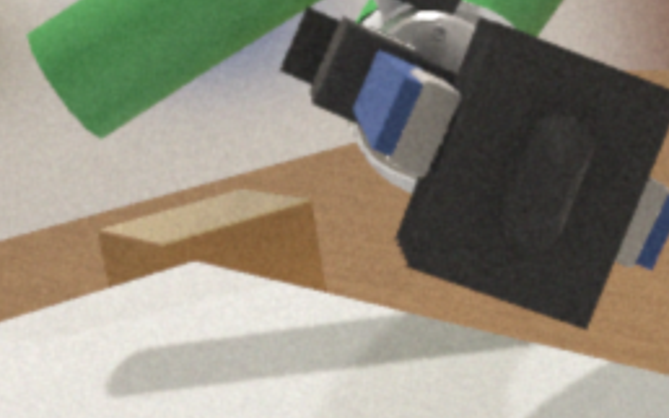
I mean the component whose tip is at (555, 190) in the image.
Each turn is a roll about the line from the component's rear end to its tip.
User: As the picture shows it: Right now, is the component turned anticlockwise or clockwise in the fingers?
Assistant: Anticlockwise

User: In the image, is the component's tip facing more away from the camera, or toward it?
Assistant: Toward
